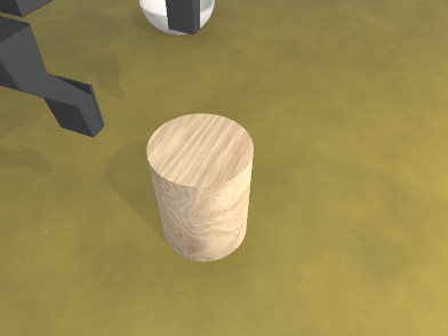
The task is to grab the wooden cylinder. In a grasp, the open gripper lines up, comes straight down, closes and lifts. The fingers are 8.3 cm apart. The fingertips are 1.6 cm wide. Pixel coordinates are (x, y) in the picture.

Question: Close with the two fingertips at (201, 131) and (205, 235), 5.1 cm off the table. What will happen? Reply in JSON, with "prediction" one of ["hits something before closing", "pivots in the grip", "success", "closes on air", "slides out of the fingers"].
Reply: {"prediction": "success"}
